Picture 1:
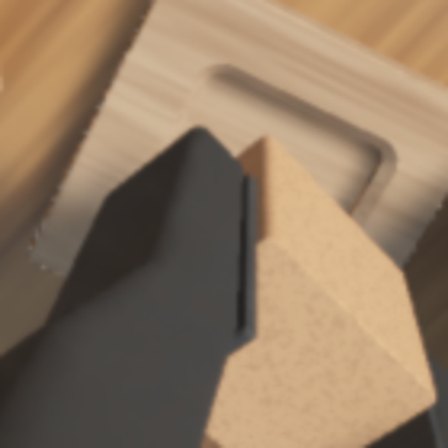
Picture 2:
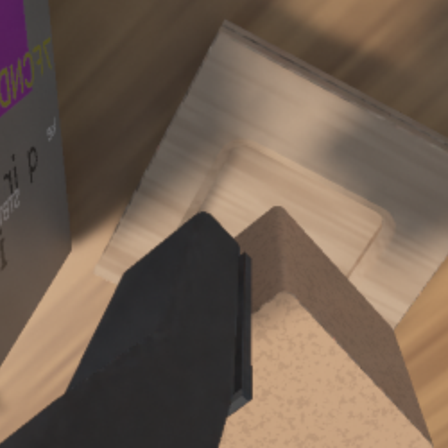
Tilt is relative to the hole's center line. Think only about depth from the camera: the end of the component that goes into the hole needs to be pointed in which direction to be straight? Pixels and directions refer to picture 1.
Away from the camera
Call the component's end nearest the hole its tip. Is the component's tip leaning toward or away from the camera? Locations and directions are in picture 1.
It's leaning toward the camera.
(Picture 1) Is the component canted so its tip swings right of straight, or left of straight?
Right
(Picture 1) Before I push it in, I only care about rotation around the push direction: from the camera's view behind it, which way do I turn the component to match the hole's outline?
Counterclockwise
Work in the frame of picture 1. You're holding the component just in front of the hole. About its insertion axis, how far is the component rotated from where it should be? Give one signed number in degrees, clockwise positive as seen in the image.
+22°
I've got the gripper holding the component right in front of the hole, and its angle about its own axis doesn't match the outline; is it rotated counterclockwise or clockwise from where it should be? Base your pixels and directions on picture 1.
It's rotated 22° clockwise from where it should be.
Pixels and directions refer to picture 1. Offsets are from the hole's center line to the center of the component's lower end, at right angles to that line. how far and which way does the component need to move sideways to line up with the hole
1.4 mm right
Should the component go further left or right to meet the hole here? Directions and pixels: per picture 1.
right
